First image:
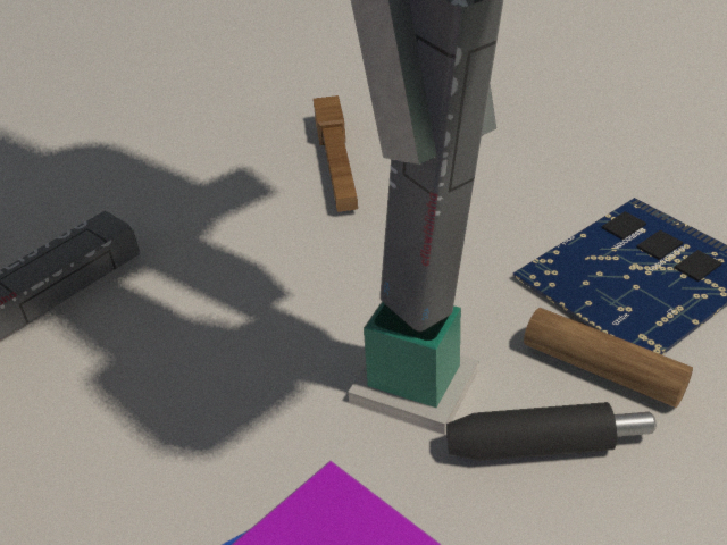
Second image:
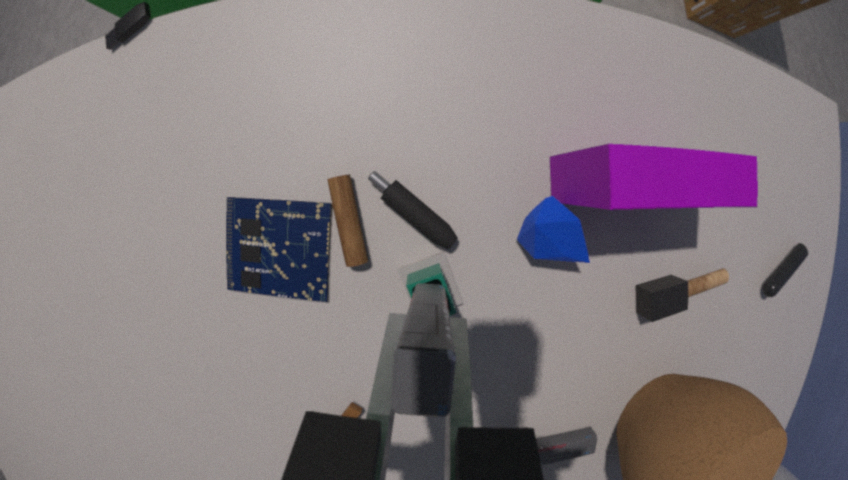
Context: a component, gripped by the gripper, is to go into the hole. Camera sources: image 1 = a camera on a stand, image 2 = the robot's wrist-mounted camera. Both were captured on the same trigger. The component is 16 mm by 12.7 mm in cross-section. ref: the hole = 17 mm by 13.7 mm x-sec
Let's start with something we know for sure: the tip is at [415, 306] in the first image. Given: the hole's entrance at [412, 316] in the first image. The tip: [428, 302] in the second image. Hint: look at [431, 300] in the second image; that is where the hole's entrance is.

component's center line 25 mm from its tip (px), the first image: [425, 230]
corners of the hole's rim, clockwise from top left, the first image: [393, 291], [453, 308], [433, 343], [370, 324]
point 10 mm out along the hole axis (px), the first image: [411, 286]
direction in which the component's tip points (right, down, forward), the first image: [-0.05, 0.73, 0.68]
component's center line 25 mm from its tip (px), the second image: [427, 315]
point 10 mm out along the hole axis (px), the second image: [432, 307]
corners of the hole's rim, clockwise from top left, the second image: [410, 287], [439, 277], [452, 311], [423, 322]
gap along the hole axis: 2.8 mm
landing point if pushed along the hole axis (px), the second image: [428, 300]
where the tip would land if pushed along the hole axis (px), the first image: [416, 314]
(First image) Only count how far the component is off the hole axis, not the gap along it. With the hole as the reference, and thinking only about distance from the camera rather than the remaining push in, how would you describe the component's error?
Further from the camera than the target
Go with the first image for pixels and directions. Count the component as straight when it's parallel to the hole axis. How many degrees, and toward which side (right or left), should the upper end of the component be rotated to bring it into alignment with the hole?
6° to the left
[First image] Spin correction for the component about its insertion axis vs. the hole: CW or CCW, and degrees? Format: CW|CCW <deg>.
CCW 24
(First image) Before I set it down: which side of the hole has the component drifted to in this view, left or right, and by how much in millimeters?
Right, 0.9 millimeters
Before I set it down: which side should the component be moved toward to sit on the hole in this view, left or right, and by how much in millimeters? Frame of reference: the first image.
Left, 0.9 millimeters
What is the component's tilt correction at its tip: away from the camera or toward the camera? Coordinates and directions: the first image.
The tip needs 3° toward the camera.
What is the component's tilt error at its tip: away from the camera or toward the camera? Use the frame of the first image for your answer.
The tip is off by 3° away from the camera.
